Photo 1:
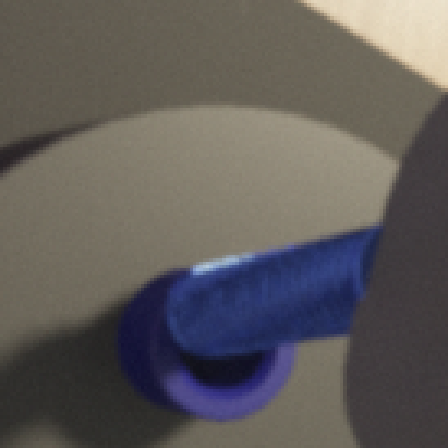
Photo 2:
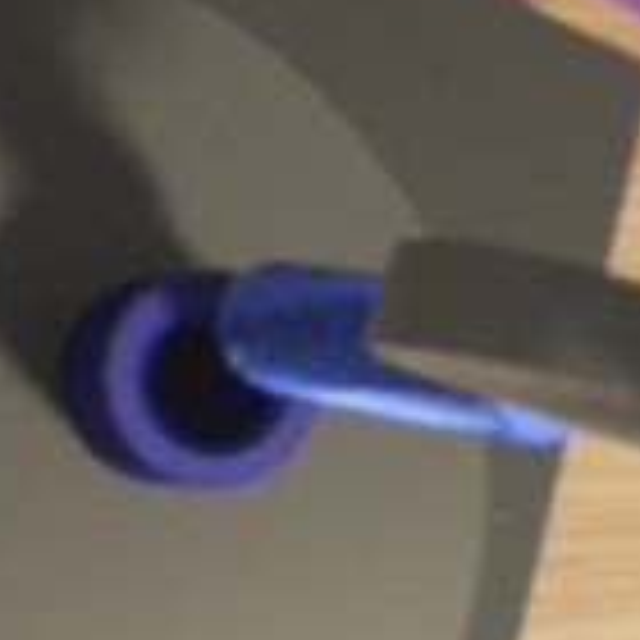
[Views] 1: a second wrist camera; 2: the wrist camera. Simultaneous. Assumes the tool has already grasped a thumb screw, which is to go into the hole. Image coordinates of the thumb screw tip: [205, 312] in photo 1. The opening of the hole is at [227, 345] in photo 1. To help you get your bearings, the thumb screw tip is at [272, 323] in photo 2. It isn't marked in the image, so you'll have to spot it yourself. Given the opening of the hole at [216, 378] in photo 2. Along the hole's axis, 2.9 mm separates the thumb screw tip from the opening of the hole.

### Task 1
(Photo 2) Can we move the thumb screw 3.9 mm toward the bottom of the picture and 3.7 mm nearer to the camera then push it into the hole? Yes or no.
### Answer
No. Tilt the thumb screw's tail end 8° toward the top of the picture and 9° nearer to the camera, pivoting on its tip. Then make that move, and guide it straight in.
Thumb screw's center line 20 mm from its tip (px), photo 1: [312, 291]
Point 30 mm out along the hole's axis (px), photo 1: [356, 365]
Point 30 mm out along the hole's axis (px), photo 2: [385, 371]
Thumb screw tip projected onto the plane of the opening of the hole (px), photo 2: [258, 324]
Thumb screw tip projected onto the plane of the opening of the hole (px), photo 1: [195, 311]

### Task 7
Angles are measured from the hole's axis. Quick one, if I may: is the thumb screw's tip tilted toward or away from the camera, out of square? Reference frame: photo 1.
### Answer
Toward
